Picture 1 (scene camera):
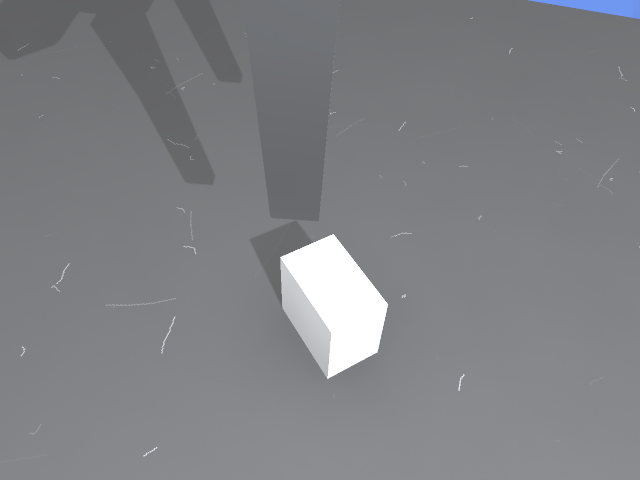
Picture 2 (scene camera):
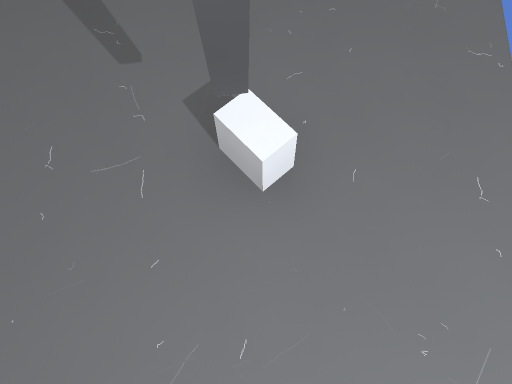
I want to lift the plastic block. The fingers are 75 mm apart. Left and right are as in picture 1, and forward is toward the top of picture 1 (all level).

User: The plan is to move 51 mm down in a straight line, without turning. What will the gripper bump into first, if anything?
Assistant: Nothing
